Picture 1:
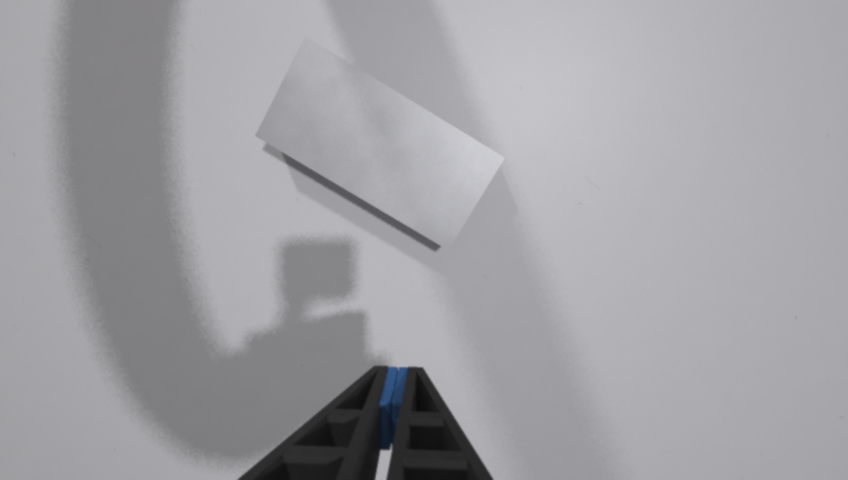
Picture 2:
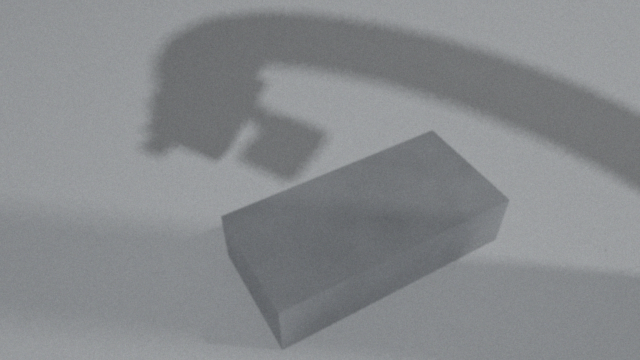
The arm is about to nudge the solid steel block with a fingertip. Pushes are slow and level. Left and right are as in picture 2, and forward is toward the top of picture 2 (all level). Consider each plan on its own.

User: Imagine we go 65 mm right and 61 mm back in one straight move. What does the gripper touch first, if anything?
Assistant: Nothing

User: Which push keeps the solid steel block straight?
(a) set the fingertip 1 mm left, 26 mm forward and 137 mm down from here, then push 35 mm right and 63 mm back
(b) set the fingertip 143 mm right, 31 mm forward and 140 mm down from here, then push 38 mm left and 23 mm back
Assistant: (b)

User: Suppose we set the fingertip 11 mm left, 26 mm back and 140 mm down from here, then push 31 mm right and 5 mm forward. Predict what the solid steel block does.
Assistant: It slides along with almost no turn.
